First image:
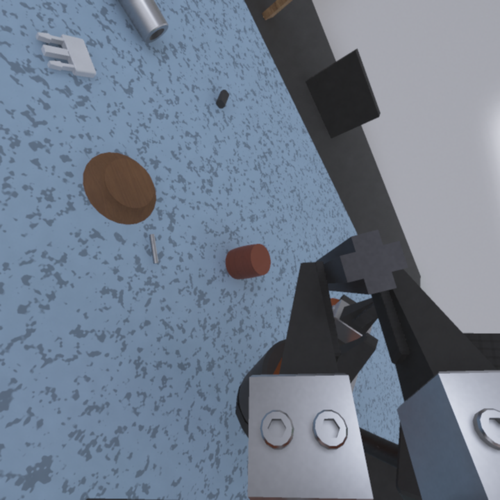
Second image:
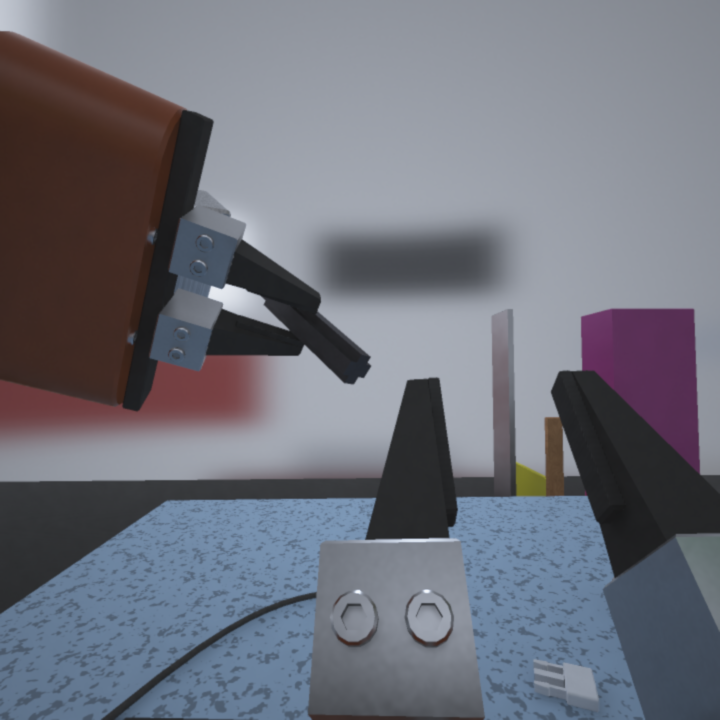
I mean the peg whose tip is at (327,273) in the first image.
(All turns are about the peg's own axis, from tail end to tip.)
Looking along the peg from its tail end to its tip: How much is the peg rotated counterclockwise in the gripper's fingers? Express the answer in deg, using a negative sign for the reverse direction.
11

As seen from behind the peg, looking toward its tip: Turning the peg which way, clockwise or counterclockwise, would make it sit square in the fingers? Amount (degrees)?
Clockwise, 11 degrees

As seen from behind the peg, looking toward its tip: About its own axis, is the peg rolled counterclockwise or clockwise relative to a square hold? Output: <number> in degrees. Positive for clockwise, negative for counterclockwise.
-11

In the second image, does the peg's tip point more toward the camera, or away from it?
Toward
